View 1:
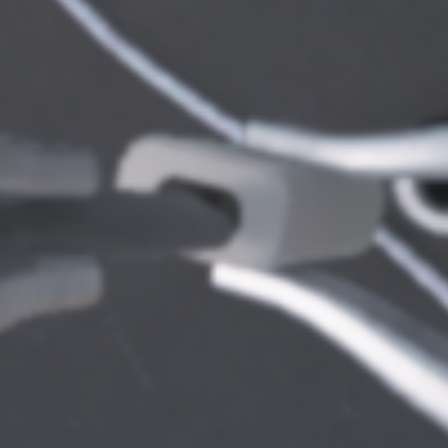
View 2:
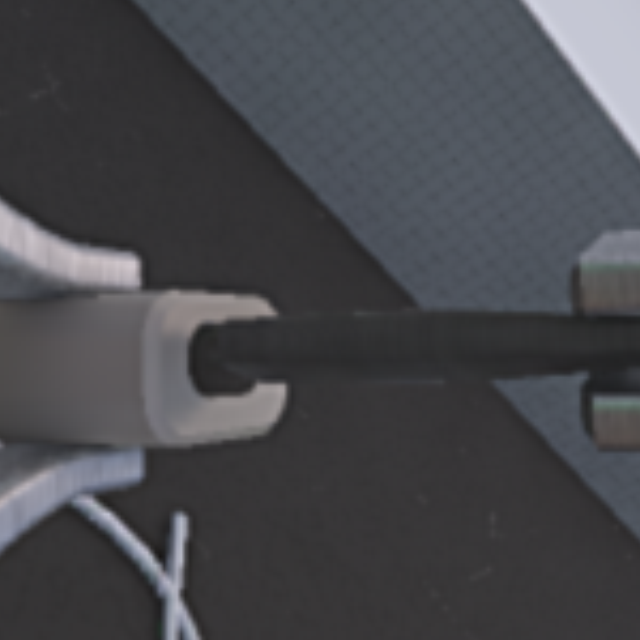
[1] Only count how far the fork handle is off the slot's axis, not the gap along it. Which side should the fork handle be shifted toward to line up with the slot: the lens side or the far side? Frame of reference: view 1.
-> the far side

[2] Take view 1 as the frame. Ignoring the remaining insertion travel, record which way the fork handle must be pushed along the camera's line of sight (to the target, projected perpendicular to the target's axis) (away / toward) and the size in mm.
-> Away, 3.7 mm

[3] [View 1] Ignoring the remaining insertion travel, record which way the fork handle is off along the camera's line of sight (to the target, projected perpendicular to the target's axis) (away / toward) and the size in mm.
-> Toward, 3.7 mm

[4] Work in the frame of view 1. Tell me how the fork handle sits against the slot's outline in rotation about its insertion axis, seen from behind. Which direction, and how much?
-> Clockwise, 16 degrees

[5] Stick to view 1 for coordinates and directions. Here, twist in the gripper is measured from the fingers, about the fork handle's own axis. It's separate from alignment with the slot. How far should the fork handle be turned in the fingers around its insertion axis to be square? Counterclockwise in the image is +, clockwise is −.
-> 31°

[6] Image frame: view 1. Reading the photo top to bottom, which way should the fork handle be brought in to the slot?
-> Toward the top
